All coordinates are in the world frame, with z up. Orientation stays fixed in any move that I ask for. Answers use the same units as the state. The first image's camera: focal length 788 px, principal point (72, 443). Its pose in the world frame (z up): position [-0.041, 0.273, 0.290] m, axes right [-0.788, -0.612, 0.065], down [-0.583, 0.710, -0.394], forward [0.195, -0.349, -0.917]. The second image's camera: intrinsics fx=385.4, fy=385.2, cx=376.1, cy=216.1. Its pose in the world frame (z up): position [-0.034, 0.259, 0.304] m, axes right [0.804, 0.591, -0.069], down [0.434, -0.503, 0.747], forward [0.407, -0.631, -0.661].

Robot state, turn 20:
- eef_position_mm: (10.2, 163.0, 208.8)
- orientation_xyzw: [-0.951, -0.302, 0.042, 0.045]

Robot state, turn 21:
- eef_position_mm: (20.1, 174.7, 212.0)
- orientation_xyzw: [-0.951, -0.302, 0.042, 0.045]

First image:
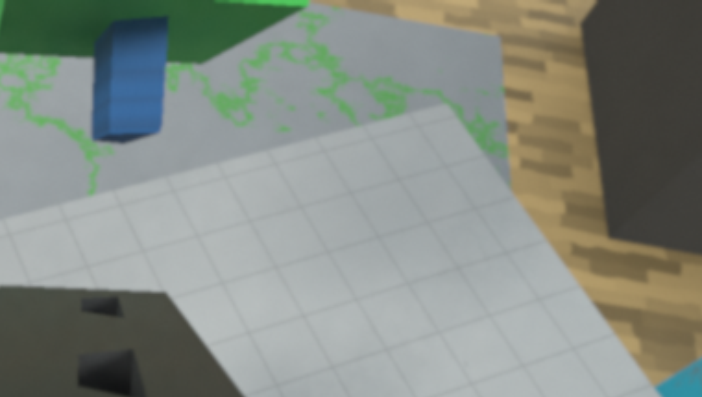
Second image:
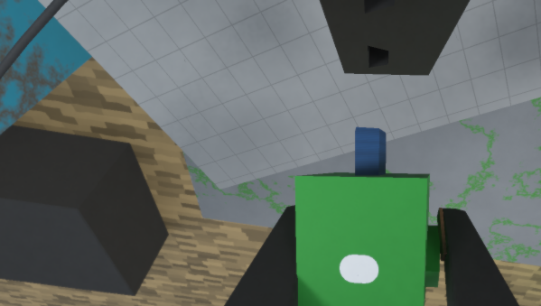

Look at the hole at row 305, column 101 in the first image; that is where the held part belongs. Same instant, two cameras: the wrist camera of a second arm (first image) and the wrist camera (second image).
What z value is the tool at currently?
212.0
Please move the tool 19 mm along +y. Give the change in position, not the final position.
(0.0, 19.0, 0.0)
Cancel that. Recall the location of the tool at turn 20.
(10.2, 163.0, 208.8)
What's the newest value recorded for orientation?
[-0.951, -0.302, 0.042, 0.045]
